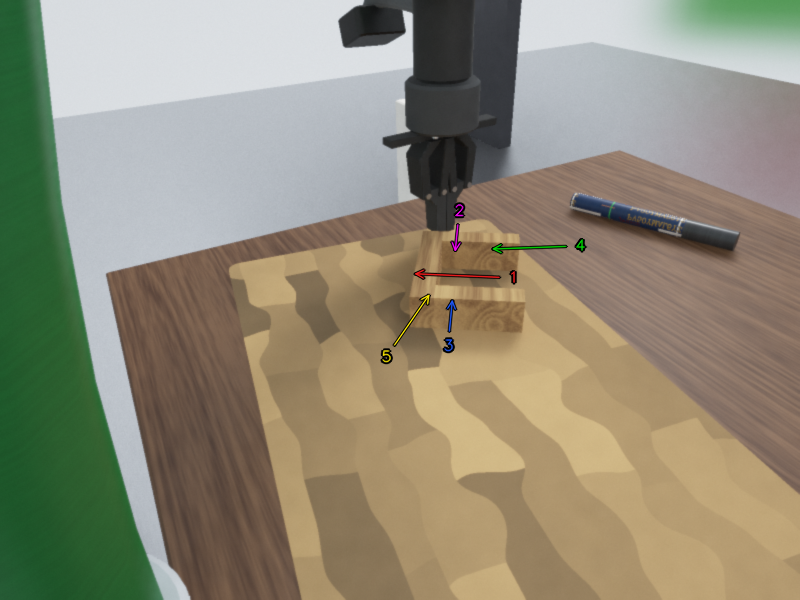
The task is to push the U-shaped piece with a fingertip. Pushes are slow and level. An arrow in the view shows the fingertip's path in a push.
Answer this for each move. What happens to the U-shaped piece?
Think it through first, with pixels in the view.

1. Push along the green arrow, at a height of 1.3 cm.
Center of mass: (455, 276)
Path: (566, 246) to (493, 248)
Looking along the push, its line passes 3.9 cm right of the center of mass.
Pushing on the right turns it counterclockwise.
Answer: It slides, and turns counterclockwise by about 20° (seen from above).
